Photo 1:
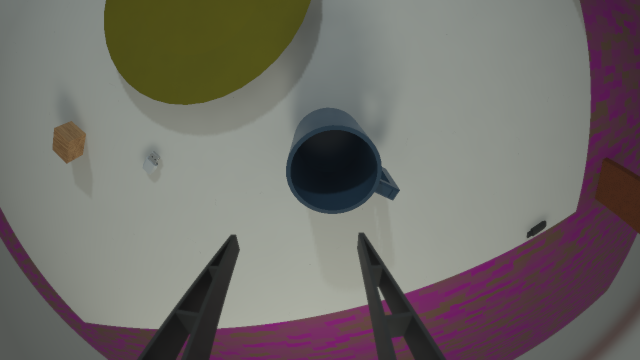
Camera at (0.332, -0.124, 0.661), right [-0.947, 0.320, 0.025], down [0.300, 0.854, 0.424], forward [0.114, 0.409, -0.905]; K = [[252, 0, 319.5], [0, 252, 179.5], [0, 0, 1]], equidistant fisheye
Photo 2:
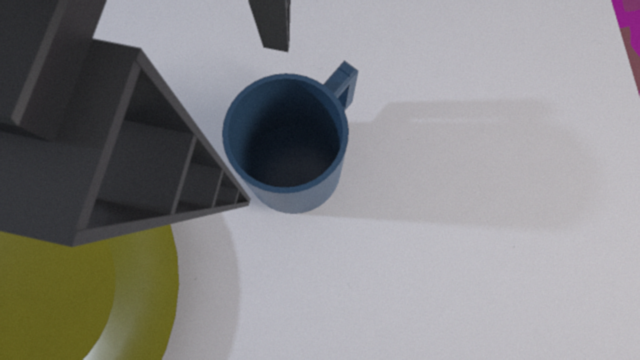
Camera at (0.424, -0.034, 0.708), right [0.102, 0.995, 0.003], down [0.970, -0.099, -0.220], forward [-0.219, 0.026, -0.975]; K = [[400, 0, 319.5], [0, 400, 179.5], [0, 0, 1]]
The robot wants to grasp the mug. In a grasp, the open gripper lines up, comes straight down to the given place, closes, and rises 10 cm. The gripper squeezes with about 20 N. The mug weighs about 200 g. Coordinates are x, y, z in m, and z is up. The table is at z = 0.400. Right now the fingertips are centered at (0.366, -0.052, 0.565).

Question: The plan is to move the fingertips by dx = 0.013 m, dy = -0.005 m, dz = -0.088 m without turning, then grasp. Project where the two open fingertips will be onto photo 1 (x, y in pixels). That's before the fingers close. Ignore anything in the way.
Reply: (249, 172) and (323, 170)

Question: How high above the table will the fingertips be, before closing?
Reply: 0.077 m

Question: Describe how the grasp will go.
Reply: It's held firmly, and lifts cleanly.

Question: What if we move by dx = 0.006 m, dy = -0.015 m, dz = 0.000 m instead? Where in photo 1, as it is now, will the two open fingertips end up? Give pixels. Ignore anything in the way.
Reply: (213, 221) and (336, 221)

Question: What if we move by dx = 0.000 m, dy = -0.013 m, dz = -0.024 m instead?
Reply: (237, 197) and (345, 195)

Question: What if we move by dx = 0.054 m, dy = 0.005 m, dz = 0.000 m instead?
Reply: (170, 265) and (263, 272)

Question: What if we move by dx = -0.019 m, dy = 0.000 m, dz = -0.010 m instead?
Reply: (274, 221) and (389, 218)

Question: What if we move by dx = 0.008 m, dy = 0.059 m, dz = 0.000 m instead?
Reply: (274, 311) and (367, 308)

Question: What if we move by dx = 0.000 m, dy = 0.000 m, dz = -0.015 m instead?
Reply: (244, 225) and (353, 224)

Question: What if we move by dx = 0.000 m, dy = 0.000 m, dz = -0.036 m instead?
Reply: (252, 205) and (348, 203)

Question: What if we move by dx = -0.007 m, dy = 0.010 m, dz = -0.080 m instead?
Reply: (277, 185) and (353, 183)
